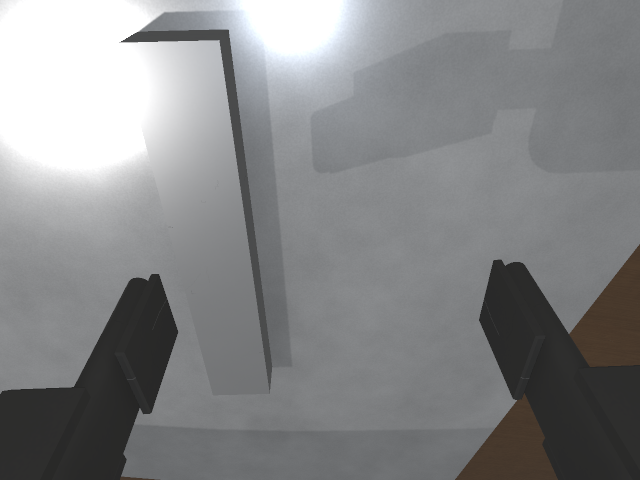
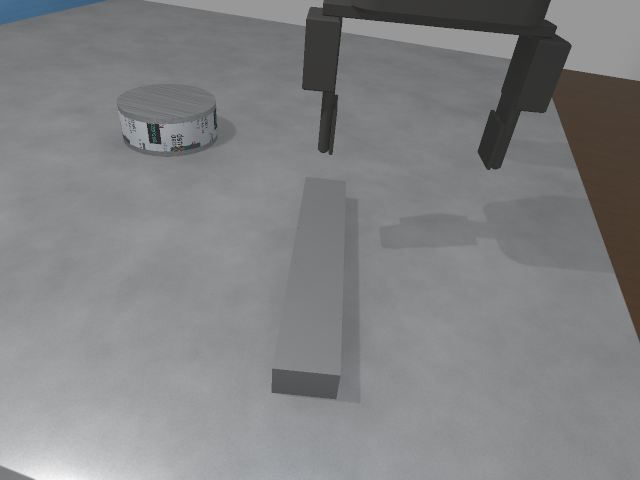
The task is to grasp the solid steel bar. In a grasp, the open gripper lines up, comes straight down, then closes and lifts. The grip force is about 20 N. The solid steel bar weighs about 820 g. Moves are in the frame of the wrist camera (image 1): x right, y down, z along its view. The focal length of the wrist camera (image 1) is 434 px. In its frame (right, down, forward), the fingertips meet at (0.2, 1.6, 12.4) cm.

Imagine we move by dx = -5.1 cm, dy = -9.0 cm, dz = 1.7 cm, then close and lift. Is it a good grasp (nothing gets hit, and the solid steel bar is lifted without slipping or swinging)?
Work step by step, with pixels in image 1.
Open fingertips: (31, 18) and (307, 5)
Their height above the table: 0.7 cm
Way in: clear.
The fingers overlap it by 1.2 cm from their tips.
Width at the pads: 3.1 cm
Once gripped, the pads press on it head-on.
Weight: about 820 g
Center of mass: (218, 254), 8.9 cm horizontally from the middle of where it's gripped
That's more twist than the pads can resist.
Answer: No

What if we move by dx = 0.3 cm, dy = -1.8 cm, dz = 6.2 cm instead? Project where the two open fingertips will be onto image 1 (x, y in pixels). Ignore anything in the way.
(225, 241) and (436, 232)
